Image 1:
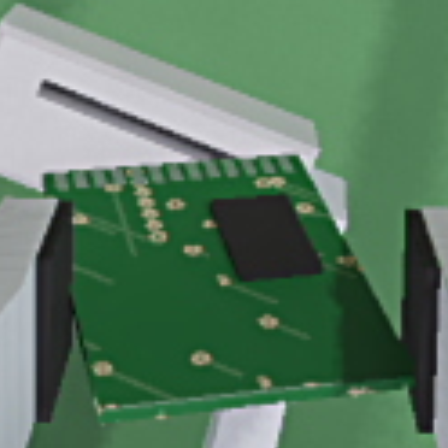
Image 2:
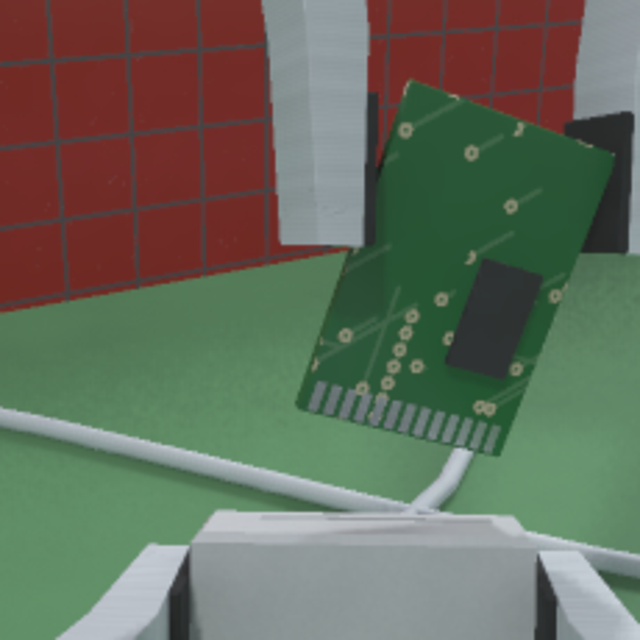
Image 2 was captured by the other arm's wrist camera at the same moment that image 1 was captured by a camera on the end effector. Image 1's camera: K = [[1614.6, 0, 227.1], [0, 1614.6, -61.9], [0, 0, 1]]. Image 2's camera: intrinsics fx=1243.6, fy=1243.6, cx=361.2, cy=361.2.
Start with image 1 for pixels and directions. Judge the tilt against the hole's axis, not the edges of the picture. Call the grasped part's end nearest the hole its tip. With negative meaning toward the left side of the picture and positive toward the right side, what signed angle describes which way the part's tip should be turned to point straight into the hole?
+13°

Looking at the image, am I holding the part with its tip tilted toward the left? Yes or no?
Yes

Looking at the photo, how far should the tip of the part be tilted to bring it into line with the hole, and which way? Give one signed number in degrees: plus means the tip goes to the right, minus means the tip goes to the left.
13°

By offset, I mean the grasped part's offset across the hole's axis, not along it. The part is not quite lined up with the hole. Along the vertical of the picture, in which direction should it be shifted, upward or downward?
Upward

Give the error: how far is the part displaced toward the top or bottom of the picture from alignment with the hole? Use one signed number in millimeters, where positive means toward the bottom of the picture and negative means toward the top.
+1.4 mm

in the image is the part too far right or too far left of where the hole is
too far right

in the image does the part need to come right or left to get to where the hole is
left

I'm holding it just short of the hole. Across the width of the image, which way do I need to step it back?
To the left.

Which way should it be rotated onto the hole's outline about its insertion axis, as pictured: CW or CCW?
CW

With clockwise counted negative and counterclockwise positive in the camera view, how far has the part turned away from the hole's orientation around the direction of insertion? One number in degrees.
+22°

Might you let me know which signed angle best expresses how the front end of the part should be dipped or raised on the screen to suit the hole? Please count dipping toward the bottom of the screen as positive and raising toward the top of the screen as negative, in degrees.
+16°
